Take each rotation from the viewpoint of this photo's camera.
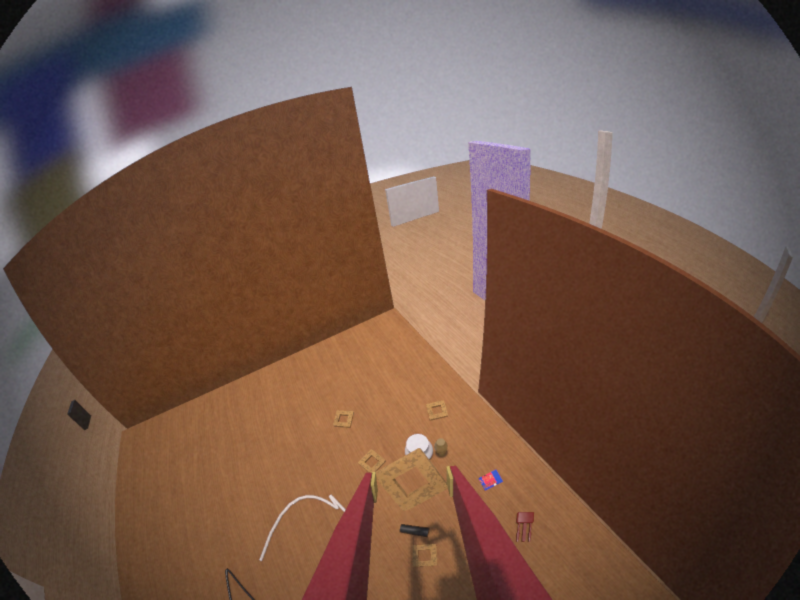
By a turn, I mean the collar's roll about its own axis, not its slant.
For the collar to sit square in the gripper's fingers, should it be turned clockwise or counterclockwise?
Clockwise
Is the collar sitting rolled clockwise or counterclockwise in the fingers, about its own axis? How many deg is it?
29 deg counterclockwise
